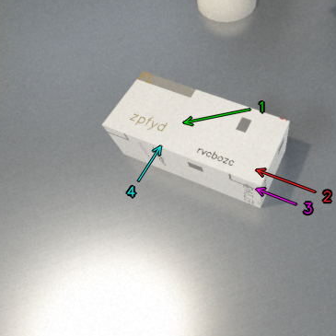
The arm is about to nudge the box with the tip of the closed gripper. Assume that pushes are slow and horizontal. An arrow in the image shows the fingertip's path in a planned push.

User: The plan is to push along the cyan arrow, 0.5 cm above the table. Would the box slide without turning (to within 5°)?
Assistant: No

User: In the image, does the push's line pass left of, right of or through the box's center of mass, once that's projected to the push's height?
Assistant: Left of it

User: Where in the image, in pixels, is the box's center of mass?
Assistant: (200, 138)

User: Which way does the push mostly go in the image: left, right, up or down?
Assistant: up
